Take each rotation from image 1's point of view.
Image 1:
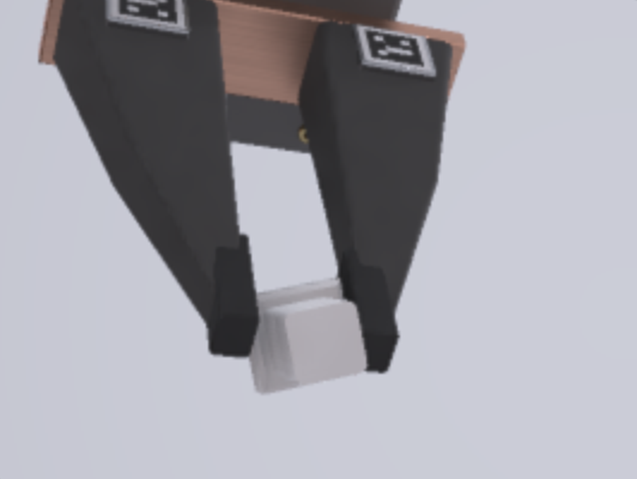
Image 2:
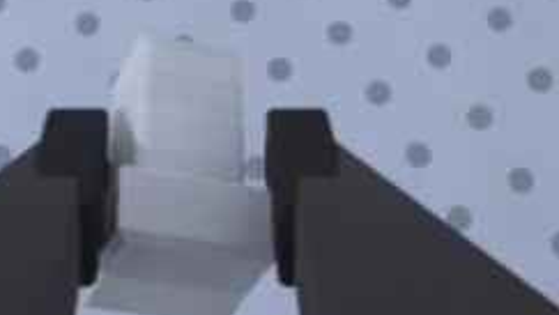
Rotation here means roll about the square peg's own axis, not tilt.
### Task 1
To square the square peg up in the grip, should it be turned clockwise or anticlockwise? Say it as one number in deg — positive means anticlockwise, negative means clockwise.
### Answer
-18

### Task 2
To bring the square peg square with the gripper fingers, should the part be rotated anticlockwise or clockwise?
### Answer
Clockwise
